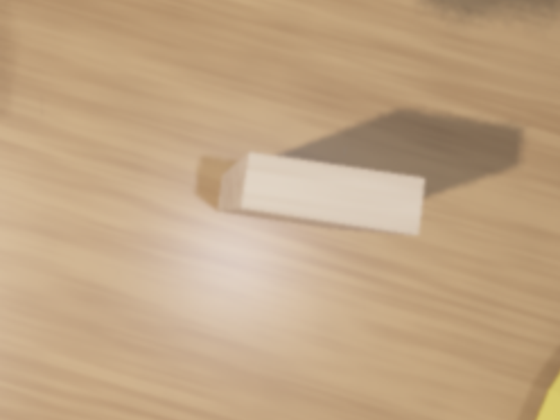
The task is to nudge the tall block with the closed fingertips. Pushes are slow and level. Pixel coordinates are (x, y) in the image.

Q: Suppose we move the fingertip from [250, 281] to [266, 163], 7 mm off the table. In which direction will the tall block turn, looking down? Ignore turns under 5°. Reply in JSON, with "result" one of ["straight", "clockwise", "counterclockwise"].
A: {"result": "clockwise"}
